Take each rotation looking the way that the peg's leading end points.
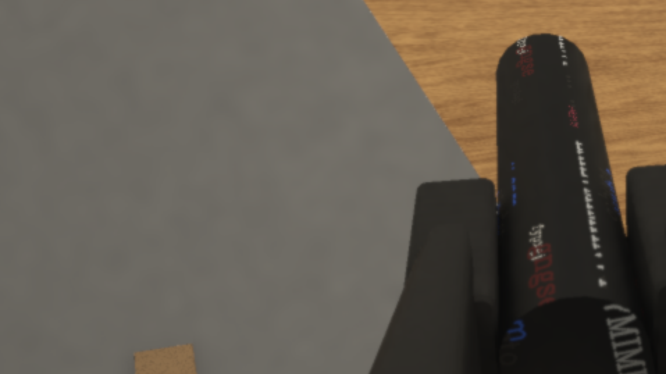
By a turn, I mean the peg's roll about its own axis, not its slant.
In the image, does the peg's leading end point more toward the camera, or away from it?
away

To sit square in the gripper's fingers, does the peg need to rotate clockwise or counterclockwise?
clockwise
